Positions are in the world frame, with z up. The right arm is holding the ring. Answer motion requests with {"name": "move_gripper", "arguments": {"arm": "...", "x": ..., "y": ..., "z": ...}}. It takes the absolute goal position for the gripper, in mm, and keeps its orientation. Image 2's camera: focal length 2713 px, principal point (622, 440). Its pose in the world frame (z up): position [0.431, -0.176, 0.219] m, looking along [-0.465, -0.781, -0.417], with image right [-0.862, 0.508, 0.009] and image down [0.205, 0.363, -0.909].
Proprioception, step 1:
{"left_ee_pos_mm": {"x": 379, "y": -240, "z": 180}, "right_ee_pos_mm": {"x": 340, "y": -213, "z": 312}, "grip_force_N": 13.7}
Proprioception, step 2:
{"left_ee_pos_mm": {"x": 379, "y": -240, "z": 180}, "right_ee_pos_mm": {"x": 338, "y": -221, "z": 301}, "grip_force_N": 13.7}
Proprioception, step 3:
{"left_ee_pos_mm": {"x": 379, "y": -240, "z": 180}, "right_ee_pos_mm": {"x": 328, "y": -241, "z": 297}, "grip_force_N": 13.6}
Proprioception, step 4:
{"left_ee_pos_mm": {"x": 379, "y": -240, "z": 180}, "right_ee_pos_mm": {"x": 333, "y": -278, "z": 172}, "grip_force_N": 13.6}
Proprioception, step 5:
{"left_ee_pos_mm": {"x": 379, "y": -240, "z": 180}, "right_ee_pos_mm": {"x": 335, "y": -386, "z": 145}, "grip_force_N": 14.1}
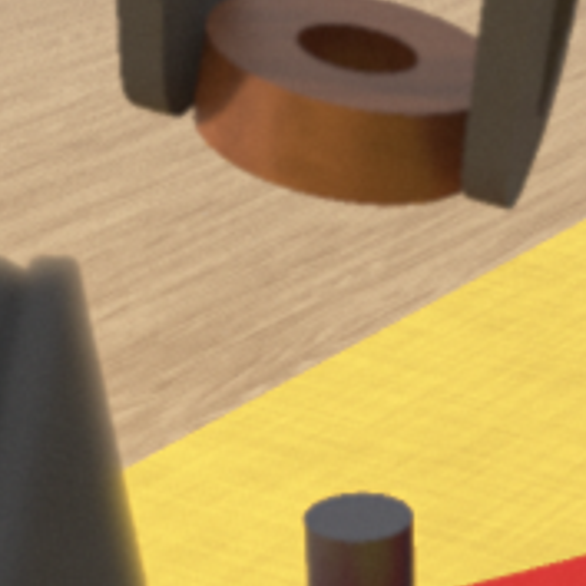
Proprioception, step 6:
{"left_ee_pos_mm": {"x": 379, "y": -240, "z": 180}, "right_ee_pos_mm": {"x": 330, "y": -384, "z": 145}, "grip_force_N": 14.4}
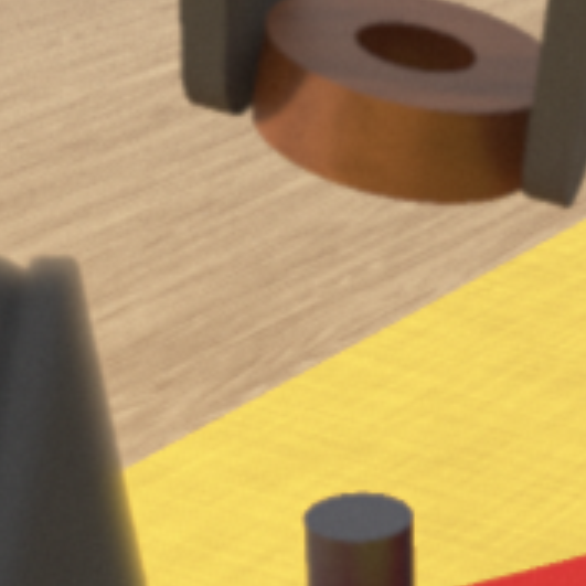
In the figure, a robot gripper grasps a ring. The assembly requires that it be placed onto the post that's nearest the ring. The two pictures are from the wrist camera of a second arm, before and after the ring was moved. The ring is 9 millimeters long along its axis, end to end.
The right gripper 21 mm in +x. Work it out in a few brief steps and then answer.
Now at {"x": 330, "y": -384, "z": 145}
Move by {"x": 21, "y": 0, "z": 0}
x: 330 + 21 = 351
y: -384 + 0 = -384
z: 145 + 0 = 145
So: {"name": "move_gripper", "arguments": {"arm": "right", "x": 351, "y": -384, "z": 145}}
